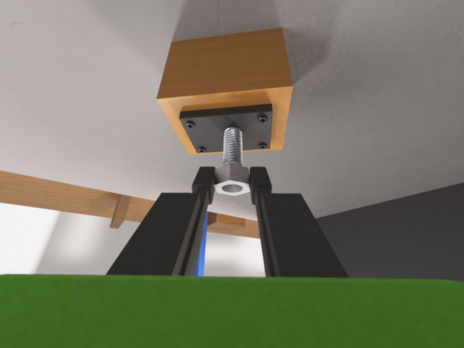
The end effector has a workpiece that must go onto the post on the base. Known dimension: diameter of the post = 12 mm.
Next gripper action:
It's lined up and straight, so slide it straight on.

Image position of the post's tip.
[232, 167]

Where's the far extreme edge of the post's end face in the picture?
[232, 171]

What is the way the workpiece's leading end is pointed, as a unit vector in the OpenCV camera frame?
[0.01, -0.89, 0.46]

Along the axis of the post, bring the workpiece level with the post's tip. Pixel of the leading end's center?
[232, 167]
